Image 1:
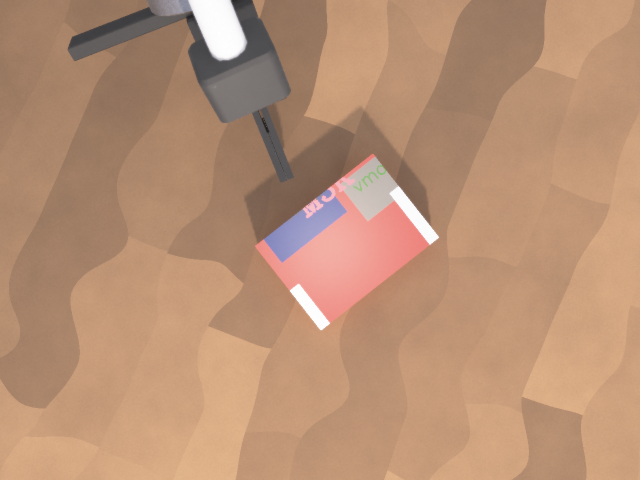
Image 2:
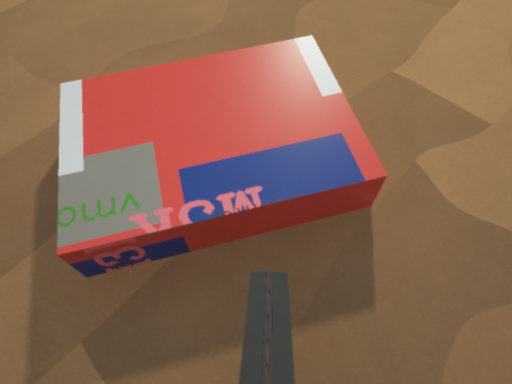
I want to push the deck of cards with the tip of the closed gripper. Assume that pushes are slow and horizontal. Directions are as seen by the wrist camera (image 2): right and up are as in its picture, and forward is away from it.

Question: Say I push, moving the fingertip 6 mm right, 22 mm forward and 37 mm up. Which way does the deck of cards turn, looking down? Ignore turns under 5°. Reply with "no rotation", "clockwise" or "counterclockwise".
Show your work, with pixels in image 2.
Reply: The push goes from (268, 305) to (286, 151).
In image 2, it goes mostly up.
The center of mass is at (211, 143). Projected to the push's height, it's at (210, 135).
The push's line passes right of the center of mass.
Pushing up, right of the center of mass, turns it counterclockwise.
Answer: counterclockwise
